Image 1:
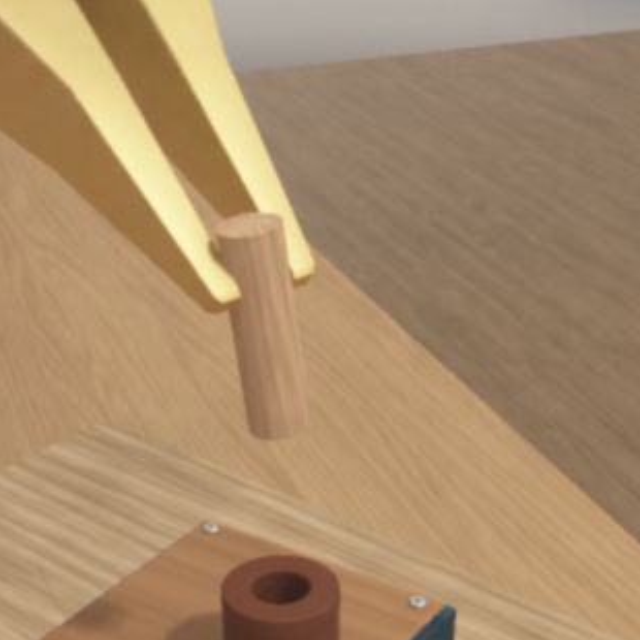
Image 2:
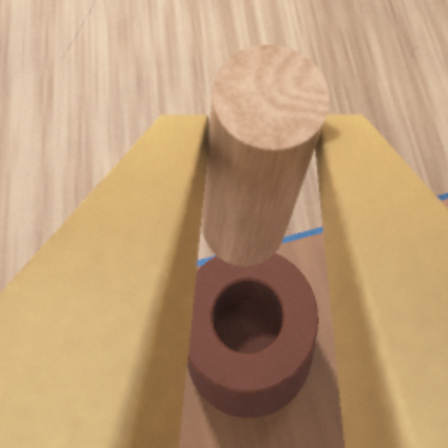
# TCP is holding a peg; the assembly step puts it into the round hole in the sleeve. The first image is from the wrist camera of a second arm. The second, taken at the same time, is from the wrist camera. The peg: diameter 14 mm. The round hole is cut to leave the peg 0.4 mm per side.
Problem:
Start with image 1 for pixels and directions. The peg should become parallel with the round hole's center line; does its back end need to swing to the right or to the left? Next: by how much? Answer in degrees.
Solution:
7° right
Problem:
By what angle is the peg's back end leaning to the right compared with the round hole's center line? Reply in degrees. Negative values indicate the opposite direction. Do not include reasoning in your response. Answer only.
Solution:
-7
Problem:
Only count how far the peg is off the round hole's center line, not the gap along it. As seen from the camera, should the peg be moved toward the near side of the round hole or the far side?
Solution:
far
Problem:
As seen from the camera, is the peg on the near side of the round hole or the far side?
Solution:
near
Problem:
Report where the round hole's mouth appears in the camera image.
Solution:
(280, 586)
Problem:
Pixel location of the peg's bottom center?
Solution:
(279, 425)
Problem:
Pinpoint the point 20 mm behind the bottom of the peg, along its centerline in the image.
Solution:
(267, 341)
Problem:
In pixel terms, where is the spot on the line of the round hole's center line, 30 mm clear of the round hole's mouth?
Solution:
(277, 478)
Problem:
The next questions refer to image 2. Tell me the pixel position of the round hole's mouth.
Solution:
(248, 315)
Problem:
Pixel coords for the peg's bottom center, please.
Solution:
(244, 223)
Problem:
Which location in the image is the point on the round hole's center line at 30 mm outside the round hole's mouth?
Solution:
(245, 261)
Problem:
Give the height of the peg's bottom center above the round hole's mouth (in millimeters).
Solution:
43.9
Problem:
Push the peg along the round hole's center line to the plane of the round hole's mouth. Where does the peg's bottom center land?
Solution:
(247, 309)
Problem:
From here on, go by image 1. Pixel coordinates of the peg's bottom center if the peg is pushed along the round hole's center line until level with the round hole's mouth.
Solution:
(283, 588)
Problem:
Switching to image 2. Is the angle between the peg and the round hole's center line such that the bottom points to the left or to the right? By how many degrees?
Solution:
5° left
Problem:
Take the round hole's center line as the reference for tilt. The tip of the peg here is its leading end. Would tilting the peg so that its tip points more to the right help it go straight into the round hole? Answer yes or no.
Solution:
yes
